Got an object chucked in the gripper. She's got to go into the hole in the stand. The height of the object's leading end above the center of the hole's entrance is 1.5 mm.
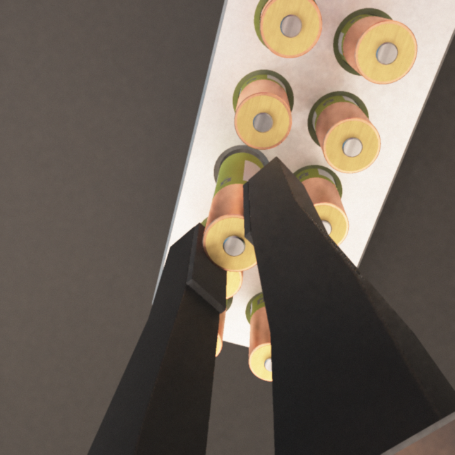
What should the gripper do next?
It's lined up and straight, so guide it straight in.
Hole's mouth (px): (242, 173)
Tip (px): (242, 174)
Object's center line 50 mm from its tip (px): (234, 244)
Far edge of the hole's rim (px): (239, 195)
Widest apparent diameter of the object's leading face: 46 px
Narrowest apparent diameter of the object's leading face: 44 px
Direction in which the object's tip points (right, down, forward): [0.06, -0.40, 0.92]
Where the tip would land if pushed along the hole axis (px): (242, 173)
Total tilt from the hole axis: 0.1°
